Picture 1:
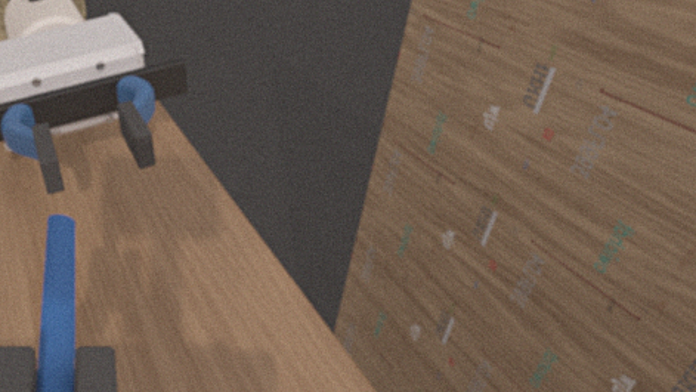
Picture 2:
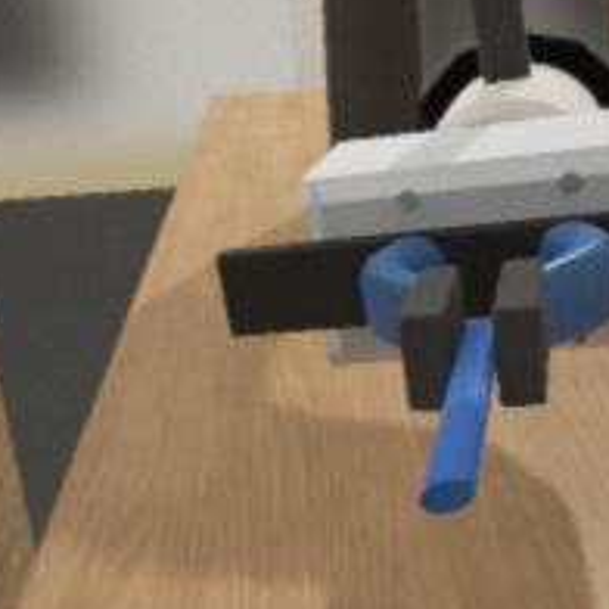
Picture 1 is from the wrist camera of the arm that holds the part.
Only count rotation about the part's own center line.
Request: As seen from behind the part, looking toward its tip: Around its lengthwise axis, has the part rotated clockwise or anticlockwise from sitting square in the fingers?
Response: clockwise

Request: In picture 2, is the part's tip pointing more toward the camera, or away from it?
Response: toward

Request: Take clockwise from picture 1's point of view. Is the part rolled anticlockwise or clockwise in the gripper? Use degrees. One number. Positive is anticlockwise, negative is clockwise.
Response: -19
